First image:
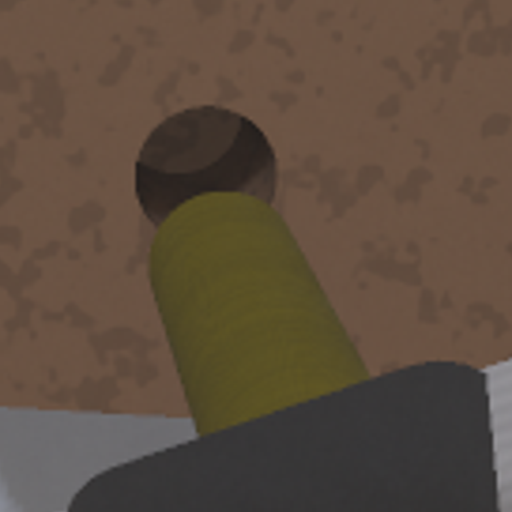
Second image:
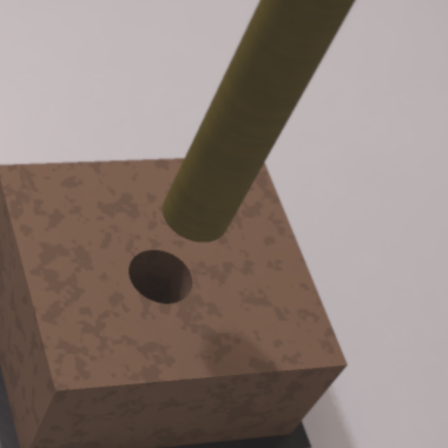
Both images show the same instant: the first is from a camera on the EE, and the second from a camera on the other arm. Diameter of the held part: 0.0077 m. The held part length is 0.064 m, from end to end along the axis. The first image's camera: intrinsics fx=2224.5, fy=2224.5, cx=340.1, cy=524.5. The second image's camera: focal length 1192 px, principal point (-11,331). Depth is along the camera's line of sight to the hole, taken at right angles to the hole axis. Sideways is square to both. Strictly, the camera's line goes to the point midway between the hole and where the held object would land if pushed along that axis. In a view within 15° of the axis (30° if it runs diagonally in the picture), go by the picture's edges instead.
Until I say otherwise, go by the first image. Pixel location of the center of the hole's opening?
(206,177)

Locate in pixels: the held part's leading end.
(221,261)

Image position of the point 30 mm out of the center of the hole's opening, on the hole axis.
(279,350)

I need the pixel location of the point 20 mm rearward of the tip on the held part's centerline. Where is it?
(277,391)

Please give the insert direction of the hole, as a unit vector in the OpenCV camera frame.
[-0.16, -0.40, 0.90]

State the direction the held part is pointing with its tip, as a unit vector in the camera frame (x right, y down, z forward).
[-0.17, -0.39, 0.91]

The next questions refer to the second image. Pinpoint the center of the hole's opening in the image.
(160,276)

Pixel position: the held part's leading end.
(193,219)

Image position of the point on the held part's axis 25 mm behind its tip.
(278,54)

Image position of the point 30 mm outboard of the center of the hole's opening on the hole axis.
(249,104)

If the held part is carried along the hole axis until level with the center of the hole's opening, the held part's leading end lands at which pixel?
(159,284)

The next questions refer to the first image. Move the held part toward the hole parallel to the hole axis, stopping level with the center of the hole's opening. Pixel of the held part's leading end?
(196,195)

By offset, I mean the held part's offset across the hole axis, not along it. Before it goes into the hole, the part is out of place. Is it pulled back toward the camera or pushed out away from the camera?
Pushed out
